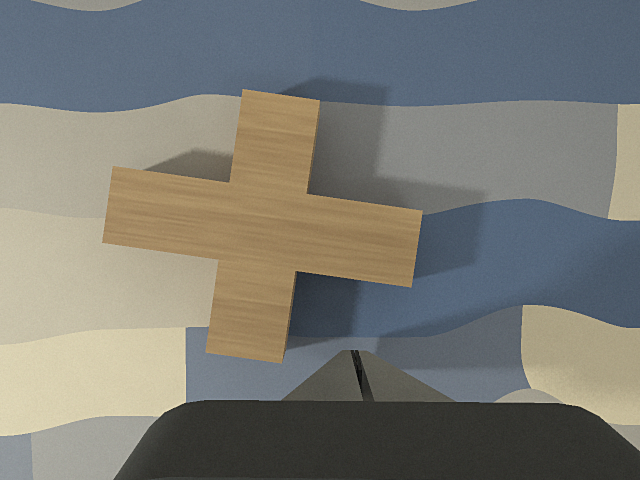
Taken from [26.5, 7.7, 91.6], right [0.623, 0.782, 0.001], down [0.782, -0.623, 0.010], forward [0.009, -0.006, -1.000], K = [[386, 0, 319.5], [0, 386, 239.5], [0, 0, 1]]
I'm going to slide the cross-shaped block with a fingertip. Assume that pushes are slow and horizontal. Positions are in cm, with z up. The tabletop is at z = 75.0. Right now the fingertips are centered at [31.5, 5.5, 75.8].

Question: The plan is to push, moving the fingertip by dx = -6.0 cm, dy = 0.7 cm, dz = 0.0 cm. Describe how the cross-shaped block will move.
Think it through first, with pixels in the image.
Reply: The push goes from [353, 365] to [275, 239].
In the image, it goes mostly up.
The center of mass is at [265, 227].
The push's line passes through the center of mass.
Pushing up, through the center of mass, slides it with almost no turn.
Answer: It slides along with almost no turn.
